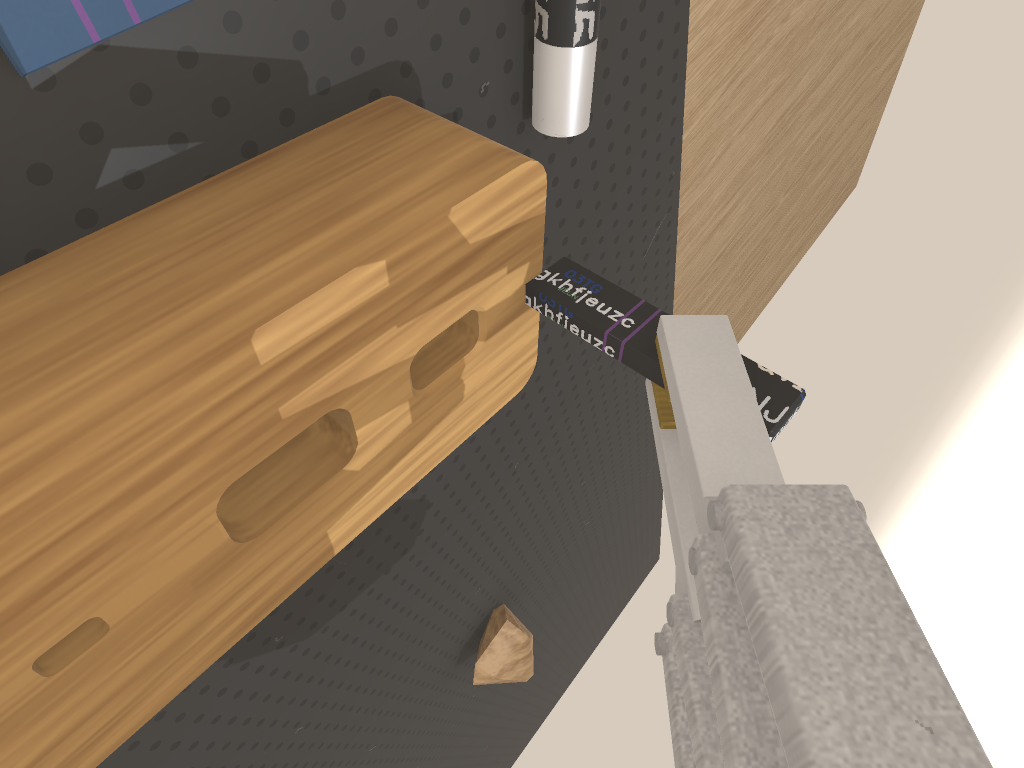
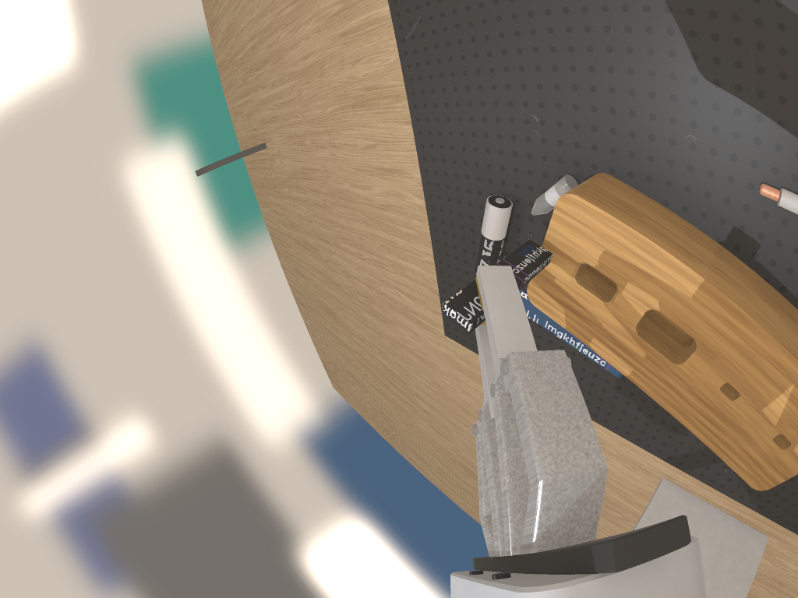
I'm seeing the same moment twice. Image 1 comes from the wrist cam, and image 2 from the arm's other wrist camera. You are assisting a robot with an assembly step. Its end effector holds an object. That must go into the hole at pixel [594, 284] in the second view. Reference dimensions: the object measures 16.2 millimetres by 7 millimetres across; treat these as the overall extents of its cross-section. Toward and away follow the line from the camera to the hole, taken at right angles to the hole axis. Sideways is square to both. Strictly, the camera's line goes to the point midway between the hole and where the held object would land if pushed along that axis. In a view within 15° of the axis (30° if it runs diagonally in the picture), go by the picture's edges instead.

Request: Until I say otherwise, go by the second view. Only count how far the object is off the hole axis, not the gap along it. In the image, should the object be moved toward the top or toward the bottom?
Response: Bottom

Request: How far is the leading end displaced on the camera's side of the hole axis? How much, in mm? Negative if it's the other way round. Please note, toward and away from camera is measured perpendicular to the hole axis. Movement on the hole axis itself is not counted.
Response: -12.7

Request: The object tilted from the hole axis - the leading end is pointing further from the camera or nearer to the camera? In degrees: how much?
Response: 1° further

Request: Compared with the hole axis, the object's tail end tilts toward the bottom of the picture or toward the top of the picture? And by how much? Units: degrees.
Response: 1° down

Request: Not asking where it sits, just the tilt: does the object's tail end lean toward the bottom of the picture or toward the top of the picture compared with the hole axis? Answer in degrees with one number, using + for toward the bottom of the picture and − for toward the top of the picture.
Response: +1

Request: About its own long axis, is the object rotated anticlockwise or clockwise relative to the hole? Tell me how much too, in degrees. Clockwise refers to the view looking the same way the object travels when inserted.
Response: 0°
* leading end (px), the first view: (543, 278)
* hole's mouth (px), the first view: (450, 352)
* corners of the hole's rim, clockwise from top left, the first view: (412, 359), (482, 306), (483, 347), (418, 399)
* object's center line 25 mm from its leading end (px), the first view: (618, 322)
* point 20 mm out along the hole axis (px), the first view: (512, 394)
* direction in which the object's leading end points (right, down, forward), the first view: [-0.74, -0.51, 0.44]
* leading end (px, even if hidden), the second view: (540, 250)
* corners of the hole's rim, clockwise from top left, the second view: (580, 261), (618, 287), (607, 306), (571, 281)
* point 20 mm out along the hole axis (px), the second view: (577, 303)
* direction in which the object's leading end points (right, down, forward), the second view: [0.74, -0.49, 0.46]
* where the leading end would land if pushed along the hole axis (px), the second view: (540, 250)
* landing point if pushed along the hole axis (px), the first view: (542, 277)

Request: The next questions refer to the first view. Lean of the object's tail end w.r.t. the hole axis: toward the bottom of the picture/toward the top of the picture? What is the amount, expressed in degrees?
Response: 1° down
